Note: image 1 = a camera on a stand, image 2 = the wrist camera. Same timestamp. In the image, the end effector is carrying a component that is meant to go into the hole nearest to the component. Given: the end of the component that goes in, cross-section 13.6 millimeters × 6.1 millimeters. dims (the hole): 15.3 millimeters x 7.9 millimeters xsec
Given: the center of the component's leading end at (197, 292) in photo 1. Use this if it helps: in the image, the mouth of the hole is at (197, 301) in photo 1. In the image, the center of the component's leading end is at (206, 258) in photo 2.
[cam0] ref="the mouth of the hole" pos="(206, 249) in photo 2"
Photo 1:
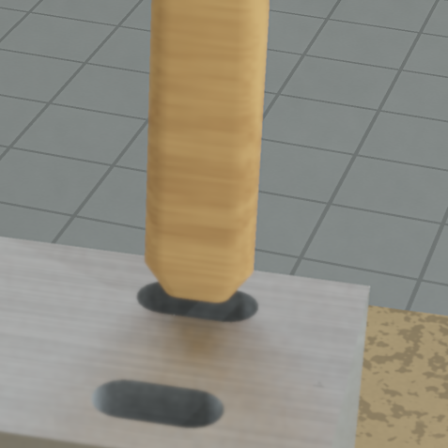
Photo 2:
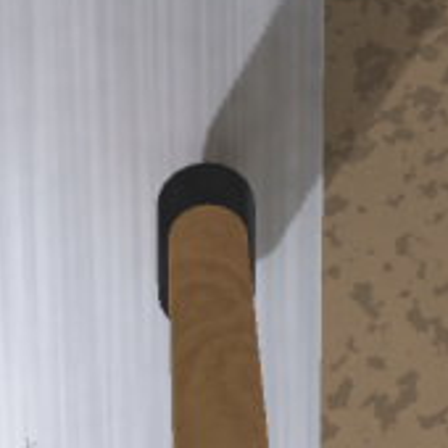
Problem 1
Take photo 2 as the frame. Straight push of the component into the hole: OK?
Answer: Yes. It's lined up and straight, so push it straight in.
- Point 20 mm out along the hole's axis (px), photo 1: (203, 158)
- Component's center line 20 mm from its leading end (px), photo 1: (203, 148)
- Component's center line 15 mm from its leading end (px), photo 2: (213, 363)
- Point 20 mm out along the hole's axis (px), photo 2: (215, 392)
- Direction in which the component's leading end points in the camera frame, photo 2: [-0.03, -0.27, 0.96]
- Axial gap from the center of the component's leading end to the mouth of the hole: 1 mm
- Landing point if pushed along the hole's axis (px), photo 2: (206, 249)
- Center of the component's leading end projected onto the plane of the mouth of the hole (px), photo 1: (197, 301)
